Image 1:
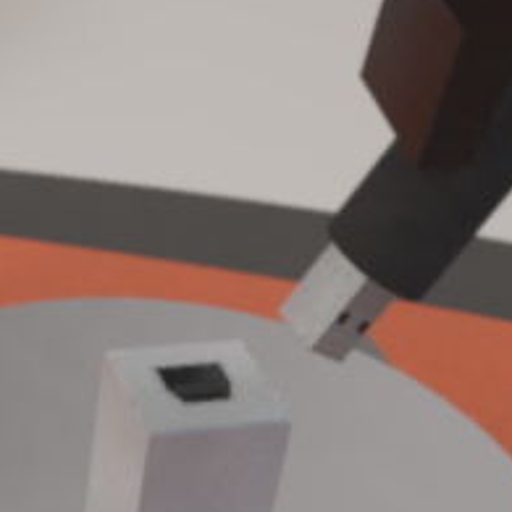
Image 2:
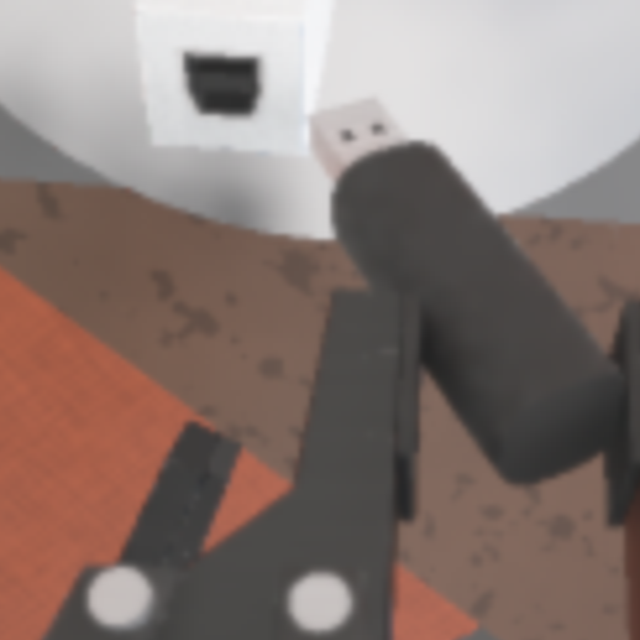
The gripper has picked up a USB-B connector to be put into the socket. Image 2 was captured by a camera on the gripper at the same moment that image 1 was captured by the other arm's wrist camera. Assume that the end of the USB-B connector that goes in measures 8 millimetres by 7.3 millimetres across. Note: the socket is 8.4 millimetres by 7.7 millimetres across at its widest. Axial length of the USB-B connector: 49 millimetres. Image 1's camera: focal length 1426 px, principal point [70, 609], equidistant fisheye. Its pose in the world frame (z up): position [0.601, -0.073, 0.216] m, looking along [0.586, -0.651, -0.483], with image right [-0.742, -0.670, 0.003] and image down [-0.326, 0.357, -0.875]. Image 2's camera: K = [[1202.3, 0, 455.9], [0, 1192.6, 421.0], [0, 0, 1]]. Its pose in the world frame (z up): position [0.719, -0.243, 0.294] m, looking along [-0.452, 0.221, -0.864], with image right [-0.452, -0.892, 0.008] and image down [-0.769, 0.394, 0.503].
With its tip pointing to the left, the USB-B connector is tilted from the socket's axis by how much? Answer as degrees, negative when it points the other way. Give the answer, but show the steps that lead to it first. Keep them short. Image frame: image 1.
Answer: Tip at [312, 339]
20 mm back along its center line: [412, 214]
If it were straight, that would be at [342, 196]
The difference has a component of 74.6 px to the right
At about 8.6 px/mm, that's 74.6 / 8.6 = 8.7 mm
Its back end leans asin(8.7 / 20) = 26° that way, so its tip points to the left
Answer: 26
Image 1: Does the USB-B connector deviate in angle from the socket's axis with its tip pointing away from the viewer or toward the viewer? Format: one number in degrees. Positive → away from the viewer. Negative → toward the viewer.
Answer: -12
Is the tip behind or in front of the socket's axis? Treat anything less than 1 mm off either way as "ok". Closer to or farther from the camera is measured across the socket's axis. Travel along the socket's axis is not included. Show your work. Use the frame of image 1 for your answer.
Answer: Image 1: tip at [312, 339], socket at [197, 383]
Image 2: tip at [341, 131], socket at [223, 86]
Let g be the gap along the axis, d the offset away from image 1's camera, and s the offset to the right in image 1
s ≈ 12.7 mm
In image 1 it looks 7.7 mm out along the axis: 0.82 g + 0.56 d - 0.02 s = 7.7
In image 2 it looks 0.6 mm out along the axis: 0.54 g - 0.83 d + 0.16 s = 0.6
Solving: g = 5.9 mm, d = 5.6 mm
Answer: Behind
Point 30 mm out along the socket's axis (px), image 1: [233, 163]
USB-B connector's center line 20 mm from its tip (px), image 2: [421, 238]
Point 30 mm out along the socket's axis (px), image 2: [177, 250]
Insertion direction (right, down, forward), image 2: [0.01, -0.72, 0.69]
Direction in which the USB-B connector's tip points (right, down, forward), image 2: [-0.46, -0.69, 0.56]
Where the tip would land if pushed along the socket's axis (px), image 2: [346, 103]
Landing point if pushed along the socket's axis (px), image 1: [303, 378]
